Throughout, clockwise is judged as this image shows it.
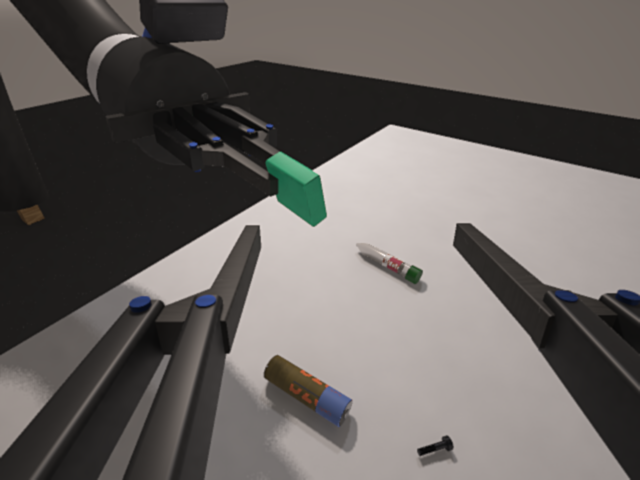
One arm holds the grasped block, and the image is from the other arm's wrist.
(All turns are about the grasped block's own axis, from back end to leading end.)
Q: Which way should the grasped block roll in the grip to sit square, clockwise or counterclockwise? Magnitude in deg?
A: Clockwise, 17°
